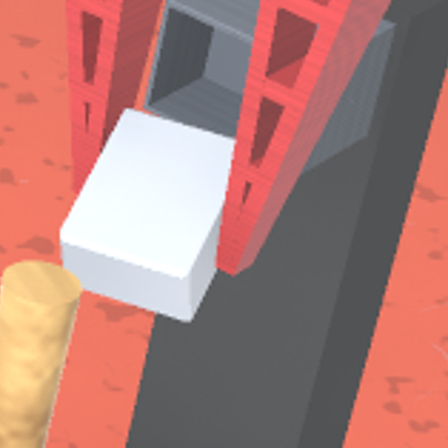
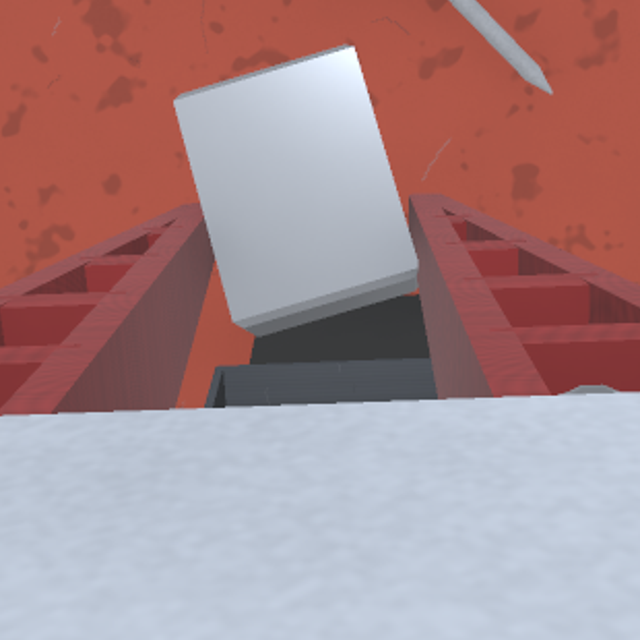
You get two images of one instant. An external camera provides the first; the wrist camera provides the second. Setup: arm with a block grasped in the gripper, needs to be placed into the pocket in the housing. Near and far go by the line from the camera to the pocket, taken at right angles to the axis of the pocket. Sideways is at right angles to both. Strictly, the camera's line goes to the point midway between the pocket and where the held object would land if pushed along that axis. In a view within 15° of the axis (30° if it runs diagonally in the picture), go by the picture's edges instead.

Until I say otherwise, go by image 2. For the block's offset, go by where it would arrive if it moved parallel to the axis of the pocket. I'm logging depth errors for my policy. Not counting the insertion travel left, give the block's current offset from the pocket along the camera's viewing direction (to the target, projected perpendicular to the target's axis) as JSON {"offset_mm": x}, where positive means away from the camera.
{"offset_mm": 10}
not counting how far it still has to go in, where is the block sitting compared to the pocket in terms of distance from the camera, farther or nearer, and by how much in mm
farther, 10 mm
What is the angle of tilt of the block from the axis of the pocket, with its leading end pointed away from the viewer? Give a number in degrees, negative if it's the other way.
-26.6
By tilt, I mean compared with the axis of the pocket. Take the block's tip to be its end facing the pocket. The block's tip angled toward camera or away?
toward
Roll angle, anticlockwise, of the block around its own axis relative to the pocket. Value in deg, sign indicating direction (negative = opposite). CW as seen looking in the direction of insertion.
0.0
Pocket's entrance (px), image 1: [226, 89]
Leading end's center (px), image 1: [191, 148]
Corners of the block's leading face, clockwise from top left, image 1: [132, 109], [249, 142], [250, 187], [135, 153]
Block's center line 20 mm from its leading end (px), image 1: [149, 230]
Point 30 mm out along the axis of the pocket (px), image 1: [131, 140]
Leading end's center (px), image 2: [332, 308]
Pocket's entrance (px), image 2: [335, 394]
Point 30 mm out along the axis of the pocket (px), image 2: [324, 160]
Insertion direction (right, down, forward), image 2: [0.04, 0.95, 0.30]
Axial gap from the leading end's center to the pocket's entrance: 8 mm
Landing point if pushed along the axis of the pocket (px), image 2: [335, 366]
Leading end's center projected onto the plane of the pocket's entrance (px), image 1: [216, 134]
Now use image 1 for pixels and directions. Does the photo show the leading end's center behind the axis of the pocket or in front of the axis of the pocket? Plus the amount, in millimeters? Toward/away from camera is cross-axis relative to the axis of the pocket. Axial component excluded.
7 mm behind
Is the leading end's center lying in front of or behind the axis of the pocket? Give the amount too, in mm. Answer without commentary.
7 mm behind
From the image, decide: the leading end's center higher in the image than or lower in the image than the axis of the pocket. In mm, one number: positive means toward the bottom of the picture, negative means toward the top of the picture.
6
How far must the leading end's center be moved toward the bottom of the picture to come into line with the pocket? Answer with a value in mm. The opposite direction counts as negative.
-6
